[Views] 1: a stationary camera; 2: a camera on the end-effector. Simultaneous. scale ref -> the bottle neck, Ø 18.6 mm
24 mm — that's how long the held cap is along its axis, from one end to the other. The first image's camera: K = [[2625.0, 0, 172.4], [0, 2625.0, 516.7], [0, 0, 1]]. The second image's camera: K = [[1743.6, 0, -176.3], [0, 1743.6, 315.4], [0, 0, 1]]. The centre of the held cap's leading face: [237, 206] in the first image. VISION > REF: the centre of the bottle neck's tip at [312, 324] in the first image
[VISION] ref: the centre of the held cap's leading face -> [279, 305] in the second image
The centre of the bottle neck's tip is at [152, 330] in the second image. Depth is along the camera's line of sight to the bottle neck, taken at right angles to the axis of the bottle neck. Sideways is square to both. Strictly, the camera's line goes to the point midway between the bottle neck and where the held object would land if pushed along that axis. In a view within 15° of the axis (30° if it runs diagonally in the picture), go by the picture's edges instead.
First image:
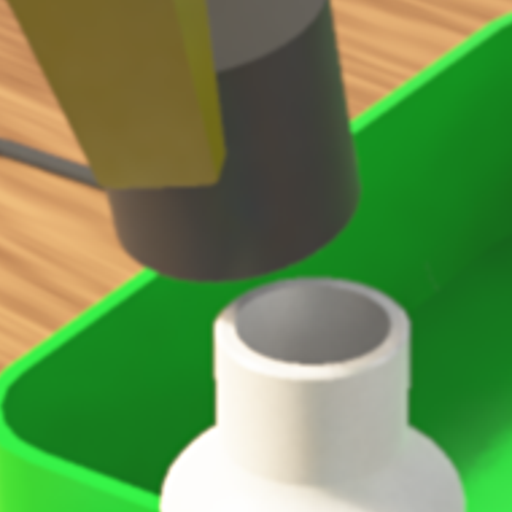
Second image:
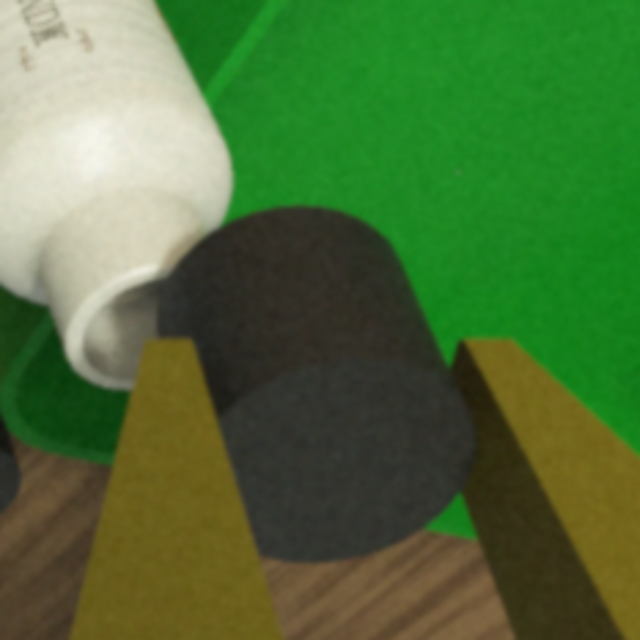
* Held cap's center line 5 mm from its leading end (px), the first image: [229, 165]
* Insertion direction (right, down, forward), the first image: [0.03, 0.82, 0.57]
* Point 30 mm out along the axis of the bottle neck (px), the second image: [244, 555]
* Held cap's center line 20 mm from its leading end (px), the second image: [325, 439]
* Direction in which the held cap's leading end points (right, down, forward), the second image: [0.00, -0.61, 0.79]
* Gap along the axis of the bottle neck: 7.0 mm
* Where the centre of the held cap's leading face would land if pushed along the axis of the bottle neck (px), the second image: [256, 258]
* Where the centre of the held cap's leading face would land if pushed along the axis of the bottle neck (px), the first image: [238, 268]
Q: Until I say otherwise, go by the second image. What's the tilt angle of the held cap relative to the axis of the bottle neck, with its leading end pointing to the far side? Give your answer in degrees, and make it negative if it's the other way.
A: 10
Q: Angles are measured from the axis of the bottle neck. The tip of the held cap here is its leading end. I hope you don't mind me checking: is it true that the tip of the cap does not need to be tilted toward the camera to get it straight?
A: No
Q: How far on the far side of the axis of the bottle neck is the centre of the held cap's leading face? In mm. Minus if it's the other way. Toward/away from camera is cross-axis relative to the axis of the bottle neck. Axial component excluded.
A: -3.9
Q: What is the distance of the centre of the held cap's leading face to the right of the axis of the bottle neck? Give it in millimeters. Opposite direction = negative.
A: 12.6
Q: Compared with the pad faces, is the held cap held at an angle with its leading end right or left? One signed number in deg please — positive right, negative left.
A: 0
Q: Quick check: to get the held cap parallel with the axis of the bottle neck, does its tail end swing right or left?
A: Right
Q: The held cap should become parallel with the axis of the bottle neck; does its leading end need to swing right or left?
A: Left
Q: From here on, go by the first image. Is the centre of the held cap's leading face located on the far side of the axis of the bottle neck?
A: Yes
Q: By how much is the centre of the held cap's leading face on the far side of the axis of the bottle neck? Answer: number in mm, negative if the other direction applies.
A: 11.1
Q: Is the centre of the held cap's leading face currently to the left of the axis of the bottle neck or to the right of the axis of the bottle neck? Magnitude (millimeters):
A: Left, 7.2 mm
